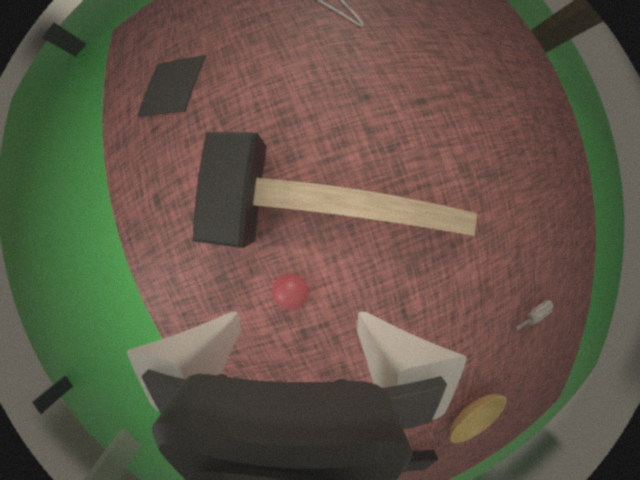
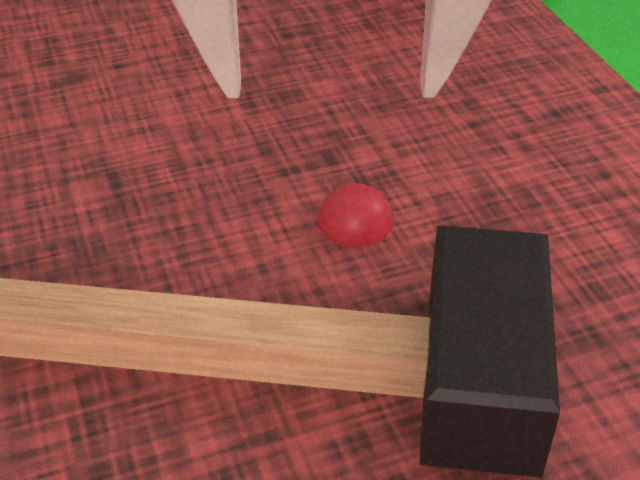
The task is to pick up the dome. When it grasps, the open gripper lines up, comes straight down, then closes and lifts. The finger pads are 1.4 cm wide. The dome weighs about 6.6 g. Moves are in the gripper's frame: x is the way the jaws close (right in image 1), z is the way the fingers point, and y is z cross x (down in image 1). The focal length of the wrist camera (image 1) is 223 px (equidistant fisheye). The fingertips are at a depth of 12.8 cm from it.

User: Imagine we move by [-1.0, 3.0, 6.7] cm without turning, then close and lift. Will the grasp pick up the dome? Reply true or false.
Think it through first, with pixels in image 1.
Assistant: Open fingertips: [254, 316] and [331, 317]
Their height above the table: 1.1 cm
Way in: clear.
Between the pads: nothing. They close 0.2 cm to the side of it.
Answer: false
